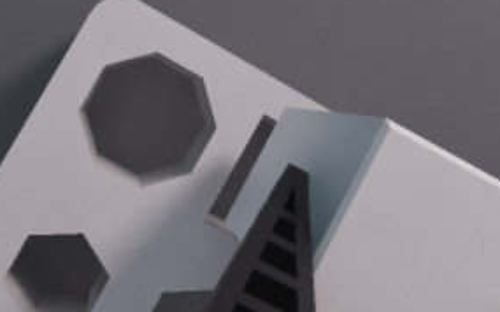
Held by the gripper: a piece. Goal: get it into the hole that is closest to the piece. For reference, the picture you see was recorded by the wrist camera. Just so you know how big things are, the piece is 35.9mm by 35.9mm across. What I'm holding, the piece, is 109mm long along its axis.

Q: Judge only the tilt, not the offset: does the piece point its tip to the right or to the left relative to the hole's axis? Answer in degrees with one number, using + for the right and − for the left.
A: 0
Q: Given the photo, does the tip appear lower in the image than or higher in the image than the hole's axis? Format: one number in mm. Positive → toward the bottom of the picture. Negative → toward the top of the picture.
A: -3
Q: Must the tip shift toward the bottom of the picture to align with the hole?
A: Yes
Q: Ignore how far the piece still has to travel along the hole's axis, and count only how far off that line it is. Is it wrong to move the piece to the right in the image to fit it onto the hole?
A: Yes
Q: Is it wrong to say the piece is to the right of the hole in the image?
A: No
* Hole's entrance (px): (286, 196)
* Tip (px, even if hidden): (310, 192)
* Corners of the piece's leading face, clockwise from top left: (286, 112), (387, 167), (333, 271), (230, 218)
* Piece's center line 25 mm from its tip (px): (328, 202)
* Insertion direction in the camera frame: [-0.21, -0.01, 0.98]
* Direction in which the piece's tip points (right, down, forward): [-0.21, -0.01, 0.98]
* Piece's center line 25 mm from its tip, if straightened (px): (328, 202)
